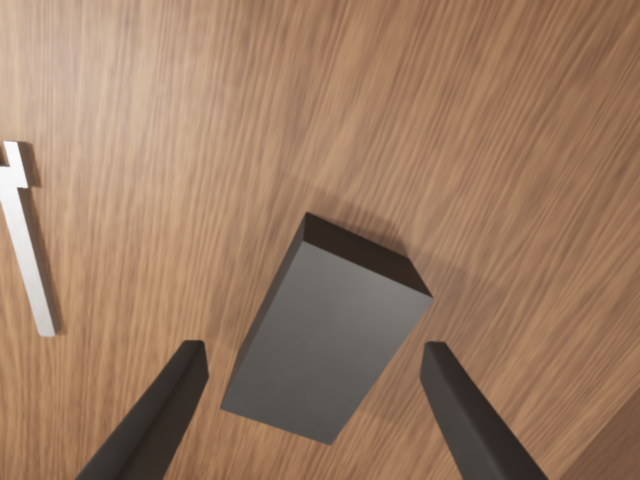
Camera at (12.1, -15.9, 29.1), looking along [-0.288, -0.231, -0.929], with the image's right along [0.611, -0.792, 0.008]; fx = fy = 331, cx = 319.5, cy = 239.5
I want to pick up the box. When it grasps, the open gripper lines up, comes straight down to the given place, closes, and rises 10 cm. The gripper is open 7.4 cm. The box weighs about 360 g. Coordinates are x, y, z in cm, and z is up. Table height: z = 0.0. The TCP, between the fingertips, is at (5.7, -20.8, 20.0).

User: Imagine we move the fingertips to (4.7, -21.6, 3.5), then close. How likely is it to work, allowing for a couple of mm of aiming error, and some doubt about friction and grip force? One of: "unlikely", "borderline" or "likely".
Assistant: unlikely

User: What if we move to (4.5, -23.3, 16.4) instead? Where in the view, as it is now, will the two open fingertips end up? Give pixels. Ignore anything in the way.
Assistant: (265, 347) and (420, 348)

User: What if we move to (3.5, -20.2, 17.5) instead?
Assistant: (188, 344) and (360, 345)

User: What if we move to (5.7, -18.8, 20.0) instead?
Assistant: (156, 332) and (379, 333)

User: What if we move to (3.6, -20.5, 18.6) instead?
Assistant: (187, 364) and (372, 365)

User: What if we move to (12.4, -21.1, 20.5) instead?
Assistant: (338, 220) and (606, 223)

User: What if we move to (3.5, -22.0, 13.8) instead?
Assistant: (242, 314) and (377, 315)

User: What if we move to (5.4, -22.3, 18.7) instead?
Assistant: (248, 359) and (435, 360)
